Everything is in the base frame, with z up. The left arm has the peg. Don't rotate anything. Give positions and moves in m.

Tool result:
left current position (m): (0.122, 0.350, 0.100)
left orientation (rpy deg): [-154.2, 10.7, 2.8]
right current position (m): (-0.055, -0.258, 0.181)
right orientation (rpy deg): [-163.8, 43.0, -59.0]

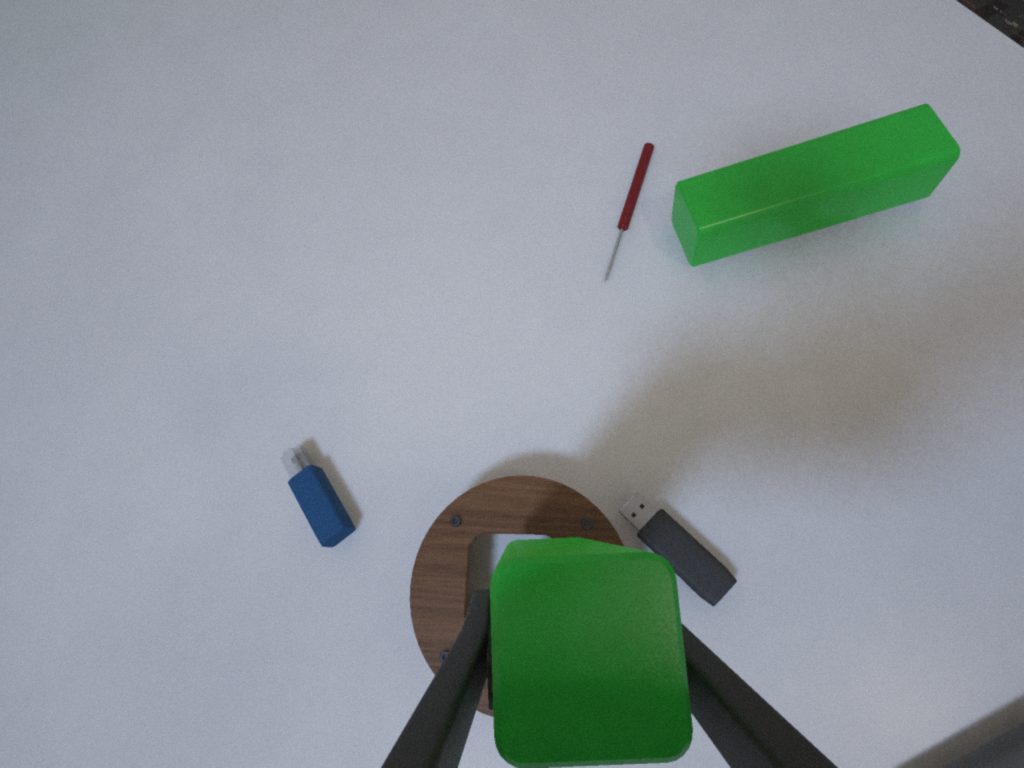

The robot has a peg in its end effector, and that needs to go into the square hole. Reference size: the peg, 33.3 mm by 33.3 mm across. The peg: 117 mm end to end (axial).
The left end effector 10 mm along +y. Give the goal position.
(0.122, 0.360, 0.100)
